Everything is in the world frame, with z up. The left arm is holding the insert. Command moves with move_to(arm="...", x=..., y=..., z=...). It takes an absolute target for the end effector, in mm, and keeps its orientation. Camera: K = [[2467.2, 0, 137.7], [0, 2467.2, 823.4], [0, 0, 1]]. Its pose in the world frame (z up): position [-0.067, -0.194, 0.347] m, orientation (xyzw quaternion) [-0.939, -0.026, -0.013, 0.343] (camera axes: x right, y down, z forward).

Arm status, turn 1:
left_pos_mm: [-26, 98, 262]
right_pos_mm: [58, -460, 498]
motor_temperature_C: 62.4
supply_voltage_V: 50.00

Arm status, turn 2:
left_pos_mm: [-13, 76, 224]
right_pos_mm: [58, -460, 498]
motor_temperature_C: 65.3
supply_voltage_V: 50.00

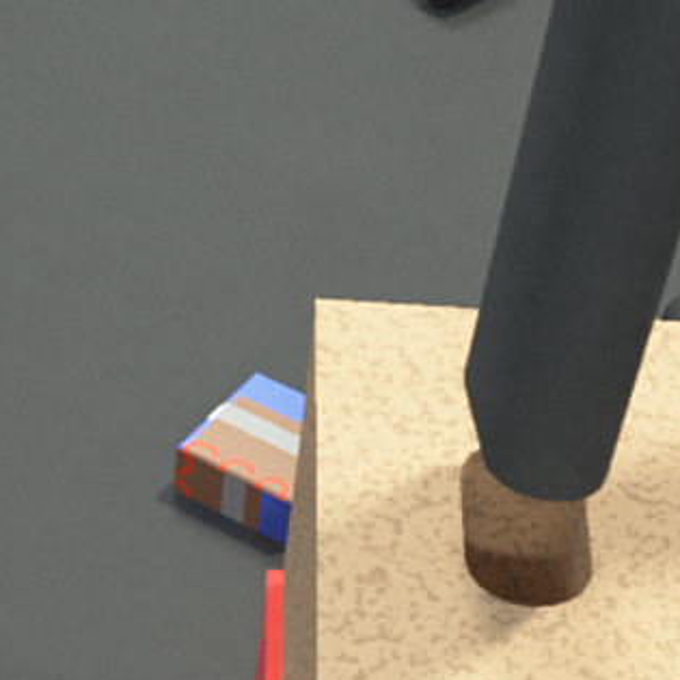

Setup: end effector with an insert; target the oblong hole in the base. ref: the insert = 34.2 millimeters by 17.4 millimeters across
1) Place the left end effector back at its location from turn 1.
move_to(arm="left", x=-26, y=98, z=262)

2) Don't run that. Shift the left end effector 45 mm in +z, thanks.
move_to(arm="left", x=-13, y=76, z=269)
